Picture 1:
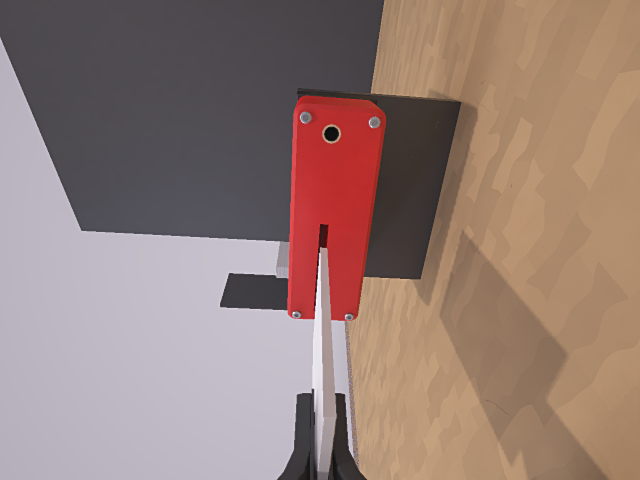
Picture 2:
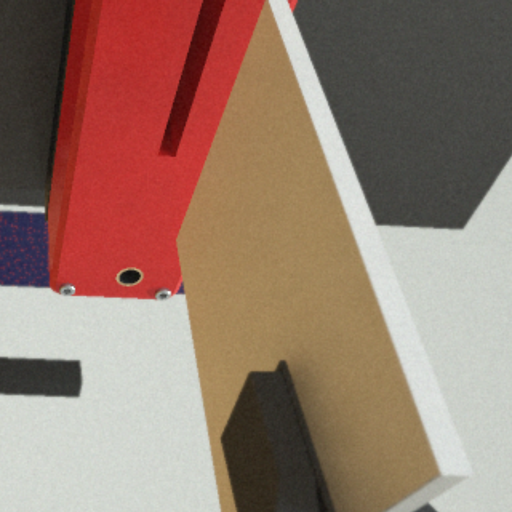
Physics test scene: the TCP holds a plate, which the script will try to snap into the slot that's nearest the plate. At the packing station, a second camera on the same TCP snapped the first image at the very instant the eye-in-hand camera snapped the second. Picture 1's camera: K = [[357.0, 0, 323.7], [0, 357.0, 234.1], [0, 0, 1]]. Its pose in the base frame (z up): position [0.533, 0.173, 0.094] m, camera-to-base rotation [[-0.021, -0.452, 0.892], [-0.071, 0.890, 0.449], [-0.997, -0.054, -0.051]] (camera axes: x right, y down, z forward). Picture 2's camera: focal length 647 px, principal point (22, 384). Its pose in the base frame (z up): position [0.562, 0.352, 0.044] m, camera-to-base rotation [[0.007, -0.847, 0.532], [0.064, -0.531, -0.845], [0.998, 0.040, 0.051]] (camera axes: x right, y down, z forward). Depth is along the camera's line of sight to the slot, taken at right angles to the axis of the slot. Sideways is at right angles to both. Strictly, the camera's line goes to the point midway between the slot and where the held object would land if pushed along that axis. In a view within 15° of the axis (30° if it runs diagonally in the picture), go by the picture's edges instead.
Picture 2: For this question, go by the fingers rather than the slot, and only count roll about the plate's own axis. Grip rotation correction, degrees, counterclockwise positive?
+4°
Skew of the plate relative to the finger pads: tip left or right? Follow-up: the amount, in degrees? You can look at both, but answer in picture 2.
0°
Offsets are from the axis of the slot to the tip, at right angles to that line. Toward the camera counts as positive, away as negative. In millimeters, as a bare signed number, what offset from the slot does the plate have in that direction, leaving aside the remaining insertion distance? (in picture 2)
-2
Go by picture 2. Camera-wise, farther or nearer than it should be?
Farther
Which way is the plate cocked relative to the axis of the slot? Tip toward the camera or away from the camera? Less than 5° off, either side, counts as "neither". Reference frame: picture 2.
neither
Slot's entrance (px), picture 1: (320, 270)
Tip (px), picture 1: (319, 297)
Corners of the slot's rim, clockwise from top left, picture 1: (319, 224), (328, 224), (321, 311), (313, 311)
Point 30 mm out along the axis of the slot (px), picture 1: (321, 305)
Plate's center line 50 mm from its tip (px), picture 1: (320, 386)
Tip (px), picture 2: (220, 140)
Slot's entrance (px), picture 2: (199, 48)
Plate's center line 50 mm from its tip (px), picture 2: (272, 355)
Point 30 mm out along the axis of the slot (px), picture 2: (221, 140)
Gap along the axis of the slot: 27 mm
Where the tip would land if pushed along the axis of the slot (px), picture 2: (201, 58)
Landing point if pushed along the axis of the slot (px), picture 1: (319, 267)
